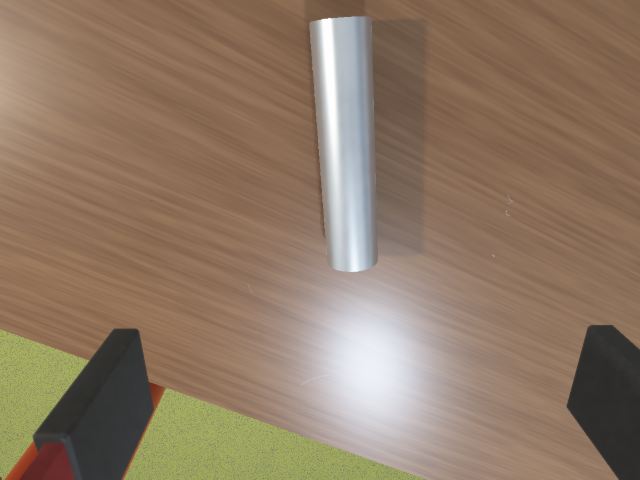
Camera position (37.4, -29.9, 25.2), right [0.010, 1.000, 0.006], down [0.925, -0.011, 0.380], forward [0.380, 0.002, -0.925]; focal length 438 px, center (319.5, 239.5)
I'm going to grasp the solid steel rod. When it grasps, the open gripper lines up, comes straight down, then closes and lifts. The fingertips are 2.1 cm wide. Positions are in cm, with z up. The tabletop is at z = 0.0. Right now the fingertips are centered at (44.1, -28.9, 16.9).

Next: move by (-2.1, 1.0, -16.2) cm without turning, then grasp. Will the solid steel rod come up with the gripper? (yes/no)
yes
